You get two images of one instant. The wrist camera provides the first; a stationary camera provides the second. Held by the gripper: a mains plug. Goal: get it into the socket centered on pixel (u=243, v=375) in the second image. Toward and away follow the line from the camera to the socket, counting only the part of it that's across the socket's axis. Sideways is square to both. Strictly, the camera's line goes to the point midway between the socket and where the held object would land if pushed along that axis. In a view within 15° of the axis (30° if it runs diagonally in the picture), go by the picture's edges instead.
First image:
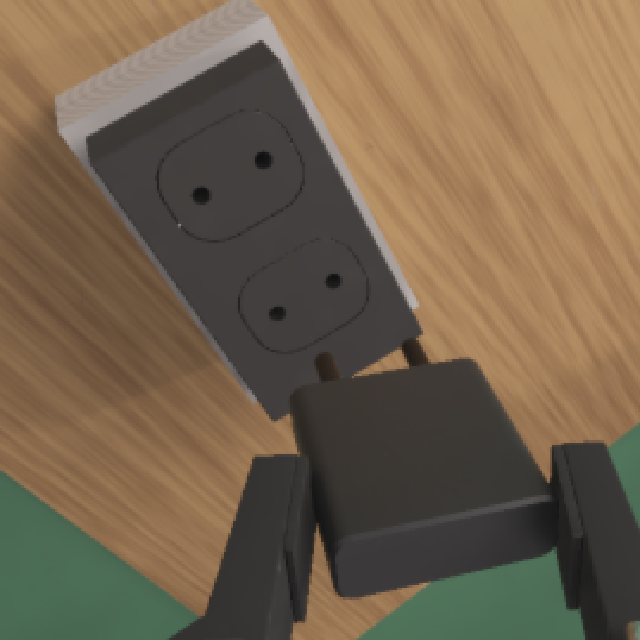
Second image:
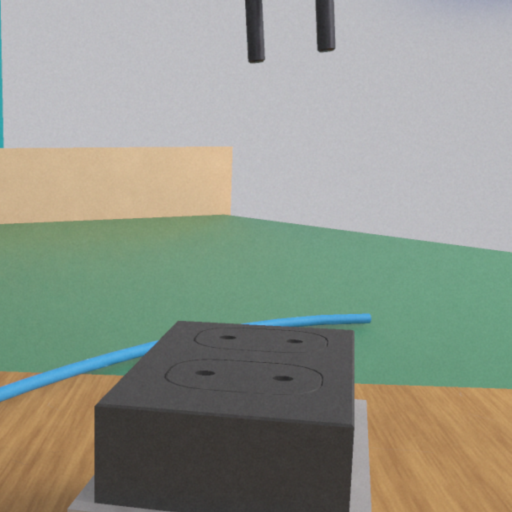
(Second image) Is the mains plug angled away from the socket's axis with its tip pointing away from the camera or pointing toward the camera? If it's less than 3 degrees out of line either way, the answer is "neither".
neither
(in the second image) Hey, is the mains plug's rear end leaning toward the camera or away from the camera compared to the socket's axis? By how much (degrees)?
1 degree away
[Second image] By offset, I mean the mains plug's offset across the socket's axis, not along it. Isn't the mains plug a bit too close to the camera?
No
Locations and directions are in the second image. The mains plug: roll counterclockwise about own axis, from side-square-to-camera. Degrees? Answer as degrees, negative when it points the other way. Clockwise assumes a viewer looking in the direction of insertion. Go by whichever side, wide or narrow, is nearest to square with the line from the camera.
-26
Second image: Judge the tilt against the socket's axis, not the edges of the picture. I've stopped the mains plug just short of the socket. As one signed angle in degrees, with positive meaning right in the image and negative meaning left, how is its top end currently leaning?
-5°
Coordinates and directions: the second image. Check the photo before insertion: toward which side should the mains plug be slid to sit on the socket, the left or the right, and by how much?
The left, 8.6 mm
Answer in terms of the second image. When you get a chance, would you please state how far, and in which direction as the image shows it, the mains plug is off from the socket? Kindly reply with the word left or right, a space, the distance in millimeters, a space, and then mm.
right 8.6 mm
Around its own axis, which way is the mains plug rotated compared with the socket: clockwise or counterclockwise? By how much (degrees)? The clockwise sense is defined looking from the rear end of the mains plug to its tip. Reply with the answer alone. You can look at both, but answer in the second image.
22 degrees clockwise
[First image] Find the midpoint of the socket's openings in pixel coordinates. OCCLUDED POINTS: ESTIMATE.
(305, 297)
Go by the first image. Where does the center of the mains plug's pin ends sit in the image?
(367, 352)
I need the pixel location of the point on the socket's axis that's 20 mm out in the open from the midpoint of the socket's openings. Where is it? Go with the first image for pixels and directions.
(322, 328)
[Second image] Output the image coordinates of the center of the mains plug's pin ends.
(290, 57)
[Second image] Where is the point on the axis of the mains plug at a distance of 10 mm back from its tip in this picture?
(288, 15)
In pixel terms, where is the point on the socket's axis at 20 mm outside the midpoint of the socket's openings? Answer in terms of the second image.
(246, 295)
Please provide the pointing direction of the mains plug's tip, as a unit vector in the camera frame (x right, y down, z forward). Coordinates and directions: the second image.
[0.08, 0.98, 0.17]
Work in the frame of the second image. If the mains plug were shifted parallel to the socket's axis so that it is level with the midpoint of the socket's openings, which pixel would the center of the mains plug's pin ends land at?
(278, 355)
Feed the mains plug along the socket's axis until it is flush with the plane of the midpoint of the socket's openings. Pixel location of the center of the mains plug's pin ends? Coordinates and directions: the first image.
(287, 222)
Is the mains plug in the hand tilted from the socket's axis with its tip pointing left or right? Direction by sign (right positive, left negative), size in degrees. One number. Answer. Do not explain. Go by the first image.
+5
